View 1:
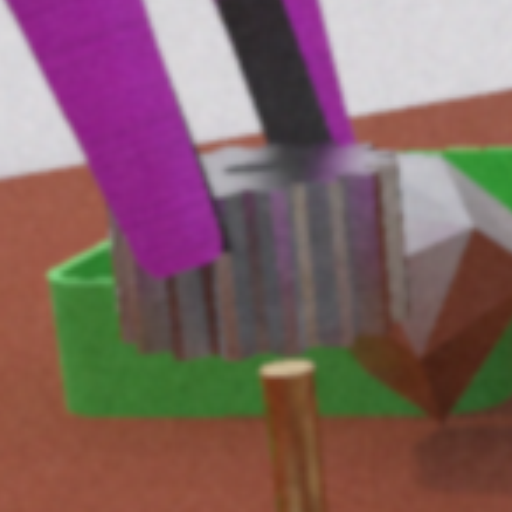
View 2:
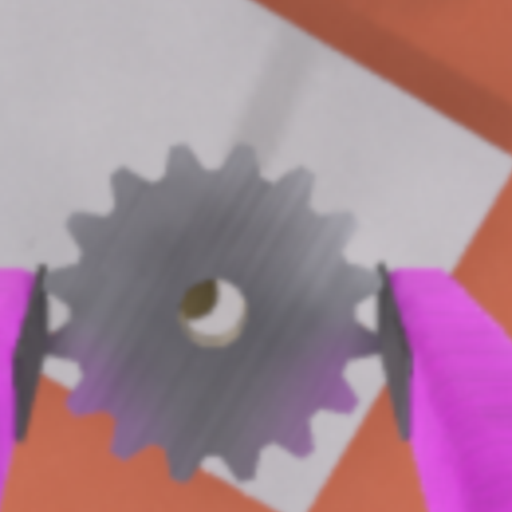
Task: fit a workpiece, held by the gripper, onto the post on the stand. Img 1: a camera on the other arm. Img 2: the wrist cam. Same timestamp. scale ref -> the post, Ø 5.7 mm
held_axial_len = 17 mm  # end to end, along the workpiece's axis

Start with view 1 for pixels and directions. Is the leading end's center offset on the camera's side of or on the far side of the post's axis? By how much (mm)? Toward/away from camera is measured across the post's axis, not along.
Camera's side, 1.6 mm
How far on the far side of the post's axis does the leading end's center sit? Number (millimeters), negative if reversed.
-1.6
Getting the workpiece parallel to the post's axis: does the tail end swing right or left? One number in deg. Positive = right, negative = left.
-1
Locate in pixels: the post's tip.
(286, 368)
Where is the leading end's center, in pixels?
(266, 323)
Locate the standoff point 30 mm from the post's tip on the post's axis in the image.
(256, 88)
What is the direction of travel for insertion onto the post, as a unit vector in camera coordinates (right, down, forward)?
[0.09, 0.94, 0.32]
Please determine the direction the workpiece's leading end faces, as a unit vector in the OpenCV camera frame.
[0.08, 0.94, 0.32]
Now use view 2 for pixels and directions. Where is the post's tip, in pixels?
(191, 292)
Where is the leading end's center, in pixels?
(212, 304)
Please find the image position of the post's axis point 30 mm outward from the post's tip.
(187, 312)
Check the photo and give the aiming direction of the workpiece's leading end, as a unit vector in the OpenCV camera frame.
[-0.01, -0.03, 1.00]
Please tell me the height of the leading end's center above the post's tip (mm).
5.4 mm
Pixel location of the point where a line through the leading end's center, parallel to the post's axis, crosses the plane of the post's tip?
(212, 300)
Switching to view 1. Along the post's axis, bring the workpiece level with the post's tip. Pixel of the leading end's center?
(272, 373)
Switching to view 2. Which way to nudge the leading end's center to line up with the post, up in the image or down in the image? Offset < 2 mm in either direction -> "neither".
neither
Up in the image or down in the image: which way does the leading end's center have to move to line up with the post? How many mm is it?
Up, 0.8 mm
